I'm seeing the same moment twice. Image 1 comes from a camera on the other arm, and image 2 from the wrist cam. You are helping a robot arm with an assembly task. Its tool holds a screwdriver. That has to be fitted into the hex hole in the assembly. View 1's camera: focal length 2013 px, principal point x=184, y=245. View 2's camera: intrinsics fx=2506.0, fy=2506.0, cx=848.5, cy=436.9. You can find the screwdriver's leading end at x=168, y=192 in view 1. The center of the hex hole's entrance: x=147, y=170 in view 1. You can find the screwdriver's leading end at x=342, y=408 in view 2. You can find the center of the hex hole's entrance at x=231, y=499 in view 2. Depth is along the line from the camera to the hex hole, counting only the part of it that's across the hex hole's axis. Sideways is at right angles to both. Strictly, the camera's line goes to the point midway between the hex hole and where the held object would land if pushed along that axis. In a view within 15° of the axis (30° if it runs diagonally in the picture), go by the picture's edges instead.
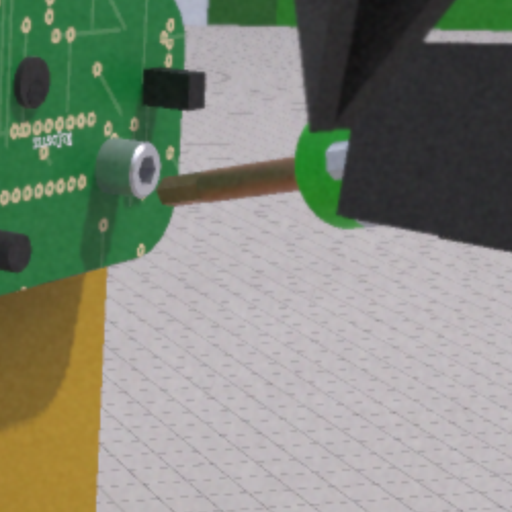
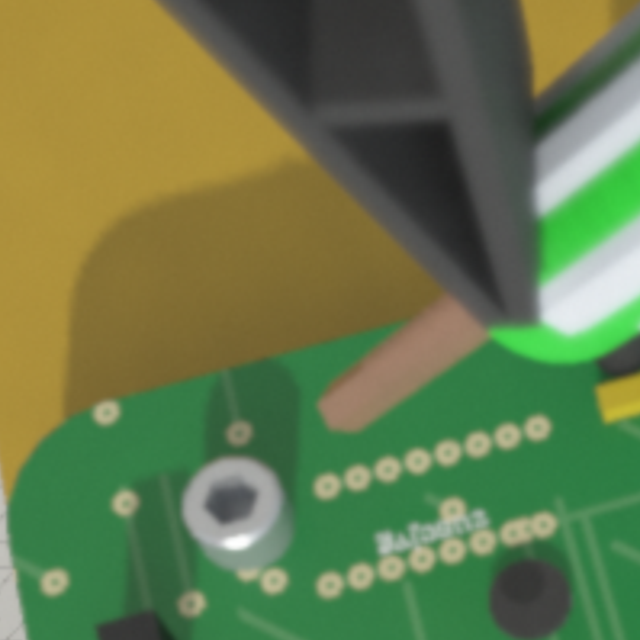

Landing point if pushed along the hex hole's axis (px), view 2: x=365, y=459
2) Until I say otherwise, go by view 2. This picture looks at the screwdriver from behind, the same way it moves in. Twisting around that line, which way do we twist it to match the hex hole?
Counterclockwise.
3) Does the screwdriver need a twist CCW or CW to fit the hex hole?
It needs a 12.8° twist CCW.
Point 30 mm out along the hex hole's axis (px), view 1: x=347, y=201
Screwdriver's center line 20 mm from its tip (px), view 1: x=255, y=179
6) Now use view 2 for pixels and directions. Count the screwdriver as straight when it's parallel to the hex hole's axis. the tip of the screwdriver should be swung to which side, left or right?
right
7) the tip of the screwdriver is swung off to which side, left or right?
left
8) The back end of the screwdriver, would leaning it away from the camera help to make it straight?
Yes
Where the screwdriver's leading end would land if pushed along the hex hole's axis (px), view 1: x=103, y=181
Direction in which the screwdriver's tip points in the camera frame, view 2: [-0.50, 0.24, 0.83]
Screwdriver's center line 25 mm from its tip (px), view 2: x=469, y=313
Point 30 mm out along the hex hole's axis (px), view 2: x=131, y=334
